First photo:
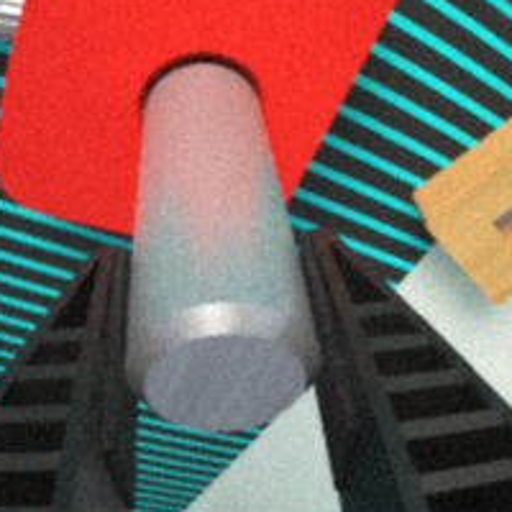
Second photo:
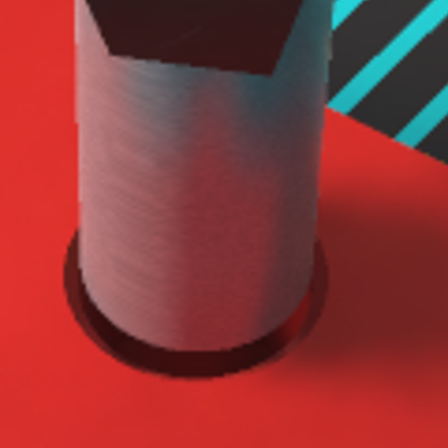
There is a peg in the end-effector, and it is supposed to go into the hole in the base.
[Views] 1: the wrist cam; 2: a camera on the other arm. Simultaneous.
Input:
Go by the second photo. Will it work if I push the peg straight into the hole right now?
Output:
Yes. It's lined up and straight, so guide it straight in.
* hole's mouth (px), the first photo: (201, 111)
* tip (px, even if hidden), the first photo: (202, 111)
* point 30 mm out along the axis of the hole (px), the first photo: (209, 207)
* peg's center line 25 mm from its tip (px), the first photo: (208, 187)
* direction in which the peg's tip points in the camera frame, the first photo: [-0.07, -0.68, 0.73]
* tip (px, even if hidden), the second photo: (196, 271)
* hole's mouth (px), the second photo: (196, 273)
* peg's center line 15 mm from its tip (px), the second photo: (199, 163)
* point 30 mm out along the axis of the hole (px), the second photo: (203, 46)
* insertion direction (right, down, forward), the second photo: [-0.02, 0.66, 0.75]
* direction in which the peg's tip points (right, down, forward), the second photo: [-0.02, 0.66, 0.75]
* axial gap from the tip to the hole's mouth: 0 mm
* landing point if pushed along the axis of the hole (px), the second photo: (196, 272)
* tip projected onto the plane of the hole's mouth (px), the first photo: (202, 111)
